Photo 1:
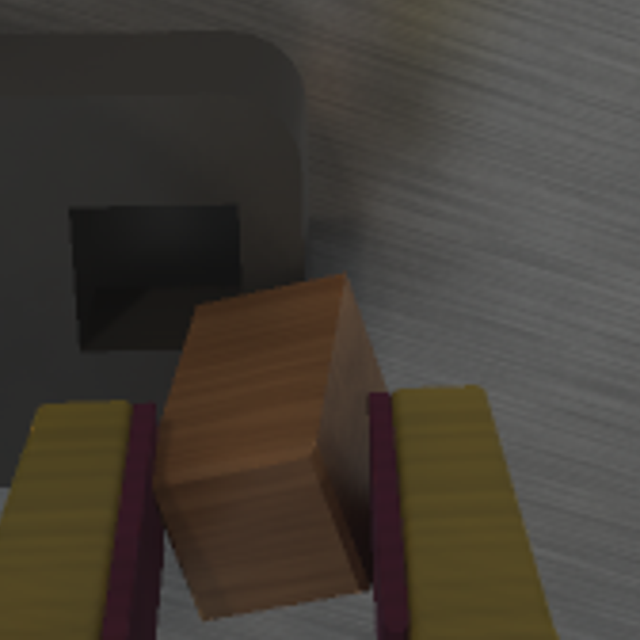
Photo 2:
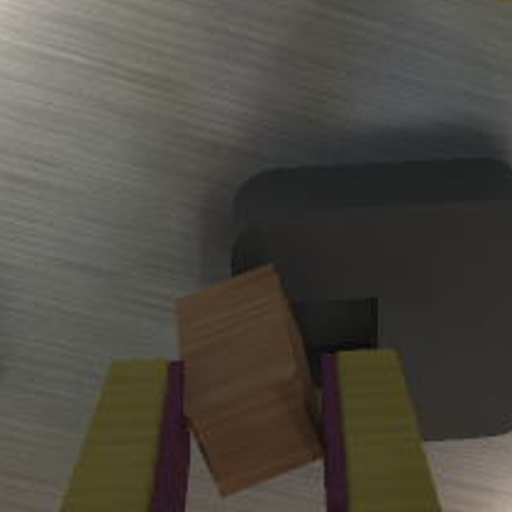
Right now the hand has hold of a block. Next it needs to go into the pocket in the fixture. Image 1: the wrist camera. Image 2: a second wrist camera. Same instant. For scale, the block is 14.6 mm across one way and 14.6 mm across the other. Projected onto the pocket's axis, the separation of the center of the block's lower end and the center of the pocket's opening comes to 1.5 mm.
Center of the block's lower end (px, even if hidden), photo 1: (296, 350)
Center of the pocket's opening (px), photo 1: (157, 279)
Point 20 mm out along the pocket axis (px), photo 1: (128, 428)
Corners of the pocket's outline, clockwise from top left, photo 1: (68, 207), (238, 204), (244, 349), (79, 351)
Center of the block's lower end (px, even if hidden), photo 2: (239, 317)
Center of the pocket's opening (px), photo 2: (326, 345)
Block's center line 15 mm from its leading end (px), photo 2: (251, 390)
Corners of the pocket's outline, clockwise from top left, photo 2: (273, 304), (378, 297), (378, 385), (275, 392)
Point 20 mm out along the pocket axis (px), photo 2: (339, 446)
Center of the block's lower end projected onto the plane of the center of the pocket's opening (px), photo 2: (239, 311)
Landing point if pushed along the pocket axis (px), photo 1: (296, 340)
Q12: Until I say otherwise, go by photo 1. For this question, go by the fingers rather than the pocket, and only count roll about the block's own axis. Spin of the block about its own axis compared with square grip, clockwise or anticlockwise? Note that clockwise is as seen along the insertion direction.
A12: Anticlockwise
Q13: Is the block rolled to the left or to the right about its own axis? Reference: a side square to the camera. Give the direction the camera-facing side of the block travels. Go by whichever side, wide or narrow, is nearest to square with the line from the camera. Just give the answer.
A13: Left
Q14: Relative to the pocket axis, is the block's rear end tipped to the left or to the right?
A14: Left
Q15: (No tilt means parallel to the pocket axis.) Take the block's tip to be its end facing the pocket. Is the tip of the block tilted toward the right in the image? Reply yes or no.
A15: yes
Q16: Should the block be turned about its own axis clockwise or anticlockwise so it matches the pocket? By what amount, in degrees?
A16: Clockwise, 17 deg
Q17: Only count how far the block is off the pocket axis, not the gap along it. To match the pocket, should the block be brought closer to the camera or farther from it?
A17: Closer
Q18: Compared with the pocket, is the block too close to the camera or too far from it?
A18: Too far
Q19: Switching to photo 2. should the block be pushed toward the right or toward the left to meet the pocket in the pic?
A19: toward the right
